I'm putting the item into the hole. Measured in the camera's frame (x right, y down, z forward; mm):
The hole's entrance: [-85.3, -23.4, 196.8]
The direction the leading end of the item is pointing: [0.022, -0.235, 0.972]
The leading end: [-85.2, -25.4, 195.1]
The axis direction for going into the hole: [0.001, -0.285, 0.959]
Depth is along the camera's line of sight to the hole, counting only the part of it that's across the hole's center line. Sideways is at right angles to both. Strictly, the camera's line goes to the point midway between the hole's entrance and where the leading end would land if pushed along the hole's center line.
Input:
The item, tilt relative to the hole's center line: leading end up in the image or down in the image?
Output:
down

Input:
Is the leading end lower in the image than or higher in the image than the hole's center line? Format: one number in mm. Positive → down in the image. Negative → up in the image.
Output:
-2

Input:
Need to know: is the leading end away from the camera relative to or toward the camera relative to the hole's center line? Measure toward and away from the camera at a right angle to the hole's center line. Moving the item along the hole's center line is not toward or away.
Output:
toward
